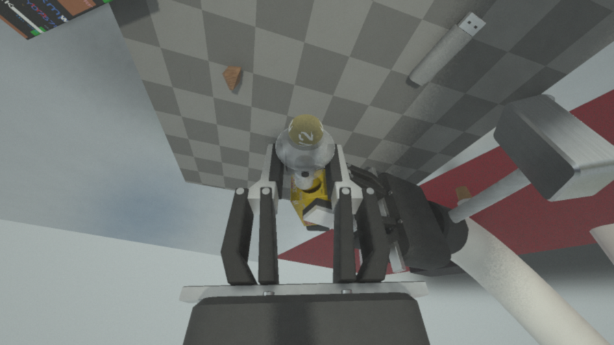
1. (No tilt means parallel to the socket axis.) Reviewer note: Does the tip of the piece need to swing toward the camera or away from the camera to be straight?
The tip needs to swing 6° toward the camera.
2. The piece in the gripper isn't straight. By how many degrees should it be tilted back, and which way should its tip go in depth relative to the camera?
6°, tip toward the camera
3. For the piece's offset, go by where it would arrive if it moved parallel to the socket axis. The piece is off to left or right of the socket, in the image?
Left
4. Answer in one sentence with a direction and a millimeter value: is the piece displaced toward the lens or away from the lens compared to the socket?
It is displaced 2.7 mm away from the lens.
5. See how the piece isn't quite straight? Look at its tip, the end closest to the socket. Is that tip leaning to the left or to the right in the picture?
Left
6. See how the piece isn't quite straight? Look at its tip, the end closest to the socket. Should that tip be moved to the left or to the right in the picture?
Right
